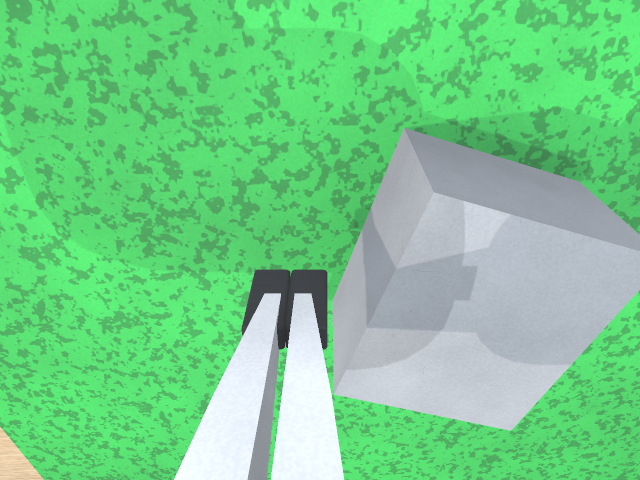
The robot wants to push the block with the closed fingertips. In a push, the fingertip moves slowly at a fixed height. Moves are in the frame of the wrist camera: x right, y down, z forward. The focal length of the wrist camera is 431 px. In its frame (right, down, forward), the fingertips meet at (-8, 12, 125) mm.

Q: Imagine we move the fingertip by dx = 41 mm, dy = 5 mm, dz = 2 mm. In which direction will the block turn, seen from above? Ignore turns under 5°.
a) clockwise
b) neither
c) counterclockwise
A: b
